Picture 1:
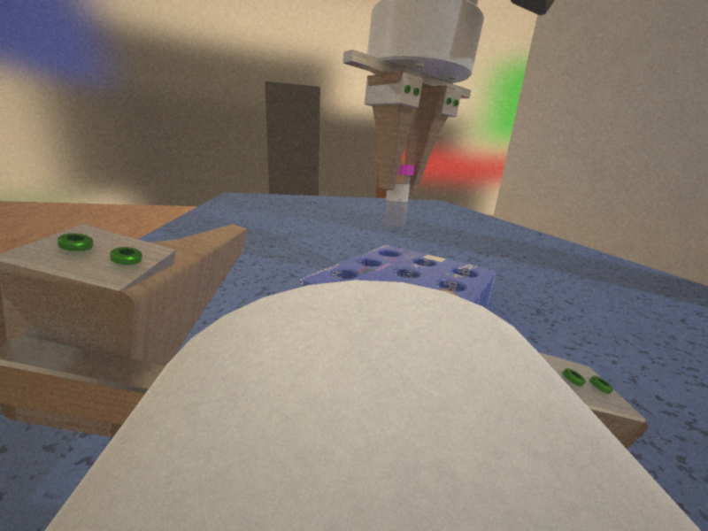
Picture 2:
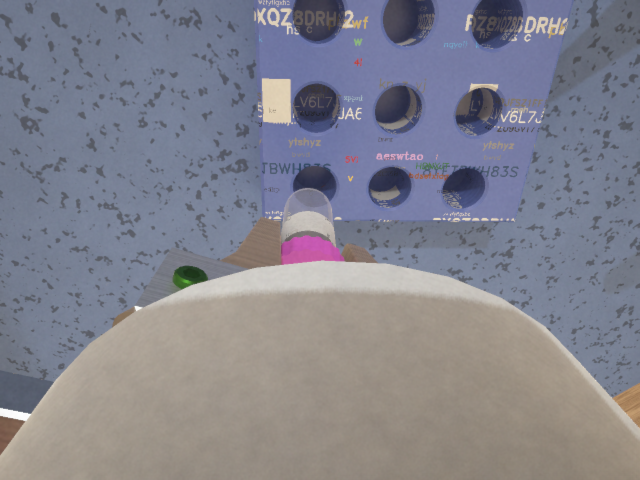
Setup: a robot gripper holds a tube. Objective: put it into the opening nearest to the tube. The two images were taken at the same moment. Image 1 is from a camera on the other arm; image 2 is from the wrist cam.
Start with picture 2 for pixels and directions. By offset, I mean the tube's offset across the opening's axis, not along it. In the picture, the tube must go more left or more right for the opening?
More right
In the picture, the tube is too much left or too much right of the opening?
Too much left
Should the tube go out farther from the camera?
Yes
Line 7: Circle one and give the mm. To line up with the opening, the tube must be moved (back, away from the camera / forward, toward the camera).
Back, away from the camera, 1.1 mm
